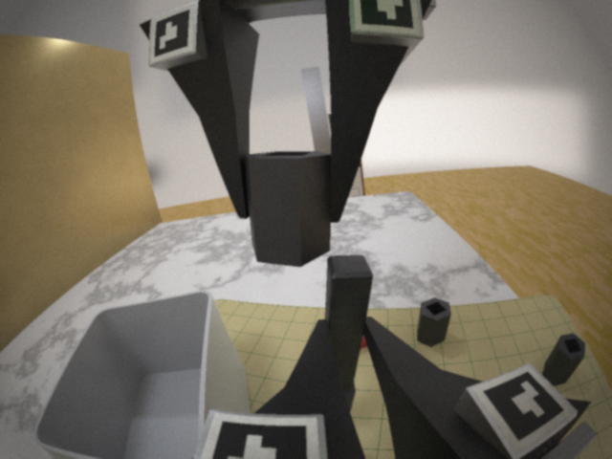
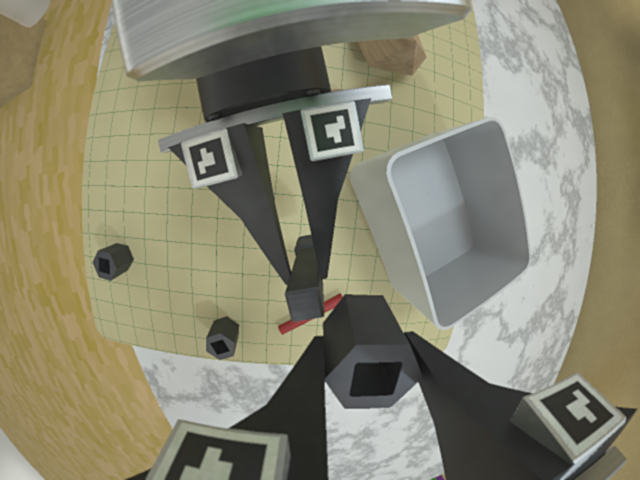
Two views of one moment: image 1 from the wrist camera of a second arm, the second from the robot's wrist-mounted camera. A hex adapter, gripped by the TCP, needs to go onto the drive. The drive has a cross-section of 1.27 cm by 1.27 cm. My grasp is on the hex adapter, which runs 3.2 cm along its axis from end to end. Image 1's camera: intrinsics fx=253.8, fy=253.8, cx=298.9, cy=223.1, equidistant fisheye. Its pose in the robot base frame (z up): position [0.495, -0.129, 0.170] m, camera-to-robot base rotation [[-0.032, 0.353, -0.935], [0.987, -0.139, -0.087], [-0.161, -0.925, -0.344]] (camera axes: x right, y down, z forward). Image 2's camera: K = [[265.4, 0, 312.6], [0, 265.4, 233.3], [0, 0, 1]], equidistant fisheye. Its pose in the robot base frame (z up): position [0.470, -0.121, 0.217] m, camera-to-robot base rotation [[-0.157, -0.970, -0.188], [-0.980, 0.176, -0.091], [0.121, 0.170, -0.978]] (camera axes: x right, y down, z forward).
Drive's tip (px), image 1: (349, 262)
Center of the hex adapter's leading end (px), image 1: (289, 248)
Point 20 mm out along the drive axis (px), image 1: (353, 199)
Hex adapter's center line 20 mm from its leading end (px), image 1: (287, 190)
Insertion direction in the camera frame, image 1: [0.02, 0.94, 0.35]
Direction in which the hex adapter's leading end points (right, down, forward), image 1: [0.02, 0.94, 0.35]
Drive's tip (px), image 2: (304, 306)
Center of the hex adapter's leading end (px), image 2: (360, 323)
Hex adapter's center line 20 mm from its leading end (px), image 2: (368, 355)
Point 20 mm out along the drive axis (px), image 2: (301, 336)
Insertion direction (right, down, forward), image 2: [0.02, -0.19, 0.98]
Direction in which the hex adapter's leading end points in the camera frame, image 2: [0.02, -0.19, 0.98]
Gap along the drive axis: 0.01 cm
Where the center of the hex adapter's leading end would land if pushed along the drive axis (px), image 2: (360, 323)
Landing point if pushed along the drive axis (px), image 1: (289, 248)
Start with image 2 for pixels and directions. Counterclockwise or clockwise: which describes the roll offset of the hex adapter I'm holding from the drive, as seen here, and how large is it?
Clockwise, 14°.
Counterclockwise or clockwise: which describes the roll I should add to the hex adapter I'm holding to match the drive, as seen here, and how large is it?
Counterclockwise, 14°.
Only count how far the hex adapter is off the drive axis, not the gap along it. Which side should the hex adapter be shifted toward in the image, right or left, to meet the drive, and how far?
Left, 19.5 mm
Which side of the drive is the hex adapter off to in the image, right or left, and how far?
Right, 19.5 mm
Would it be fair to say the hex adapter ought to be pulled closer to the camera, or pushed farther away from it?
pulled
